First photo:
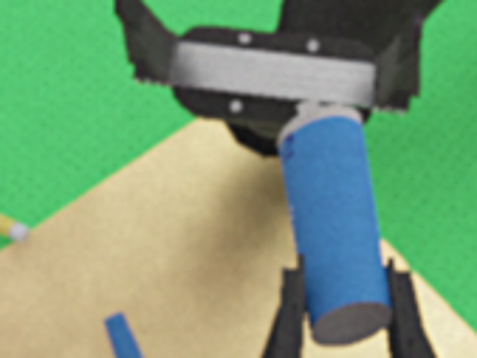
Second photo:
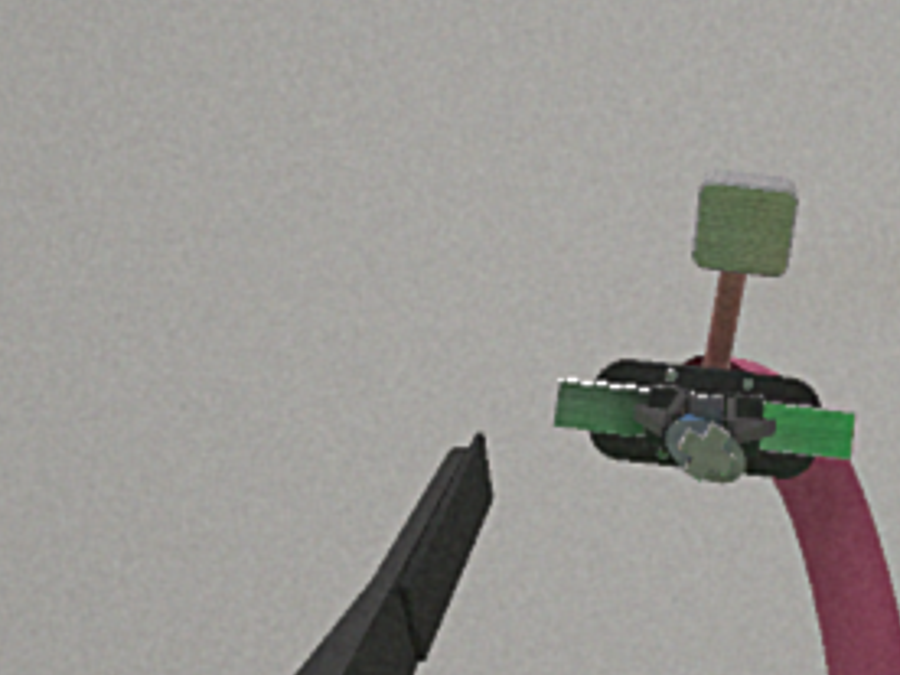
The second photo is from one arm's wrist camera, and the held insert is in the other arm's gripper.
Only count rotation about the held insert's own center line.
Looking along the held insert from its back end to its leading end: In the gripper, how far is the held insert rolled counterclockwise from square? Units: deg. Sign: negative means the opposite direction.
24.9
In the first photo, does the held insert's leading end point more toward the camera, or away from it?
Away
